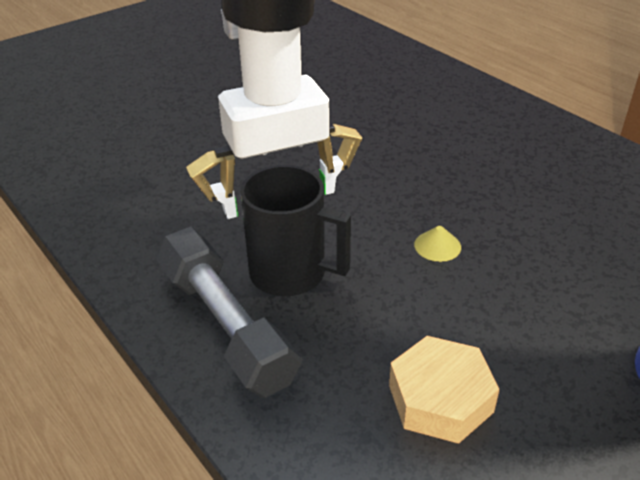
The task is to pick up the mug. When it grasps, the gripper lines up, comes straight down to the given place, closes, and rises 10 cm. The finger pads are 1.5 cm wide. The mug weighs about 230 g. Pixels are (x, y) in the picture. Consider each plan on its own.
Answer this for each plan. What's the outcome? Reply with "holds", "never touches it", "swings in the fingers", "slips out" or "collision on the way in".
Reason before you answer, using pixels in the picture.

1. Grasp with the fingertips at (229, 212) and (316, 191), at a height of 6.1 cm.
Way in: clear.
The fingers overlap it by 3.9 cm from their tips.
They meet a corner or a slope.
That's too steep for friction to hold.
Answer: slips out

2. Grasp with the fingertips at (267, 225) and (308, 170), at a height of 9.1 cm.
Way in: clear.
The fingers overlap it by 0.9 cm from their tips.
Width at the pads: 7.4 cm
Once gripped, the pads press on it head-on.
Weight: about 230 g
Center of mass: (290, 237), 0.1 cm horizontally from the middle of where it's gripped
The pads can hold that.
Answer: holds

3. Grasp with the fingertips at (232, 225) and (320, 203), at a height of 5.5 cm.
Way in: clear.
The fingers overlap it by 4.5 cm from their tips.
Width at the pads: 7.0 cm
Once gripped, the pads press on it about 20° from head-on.
Weight: about 230 g
Center of mass: (290, 237), 2.6 cm horizontally from the middle of where it's gripped
The pads can hold that.
Answer: holds
